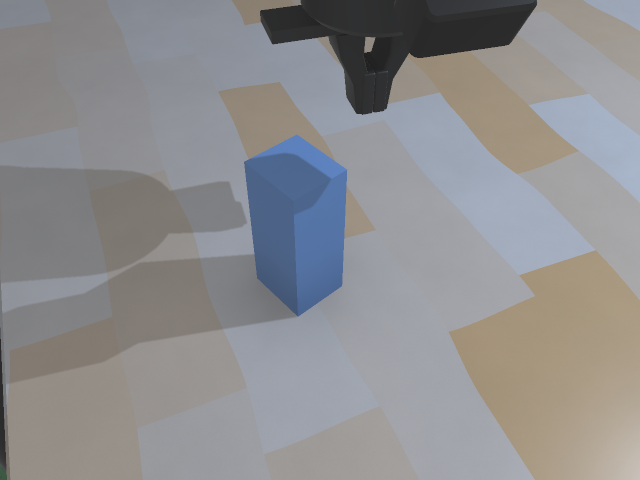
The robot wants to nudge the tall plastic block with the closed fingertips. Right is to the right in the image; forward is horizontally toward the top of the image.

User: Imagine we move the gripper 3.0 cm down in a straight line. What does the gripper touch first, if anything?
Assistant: Nothing
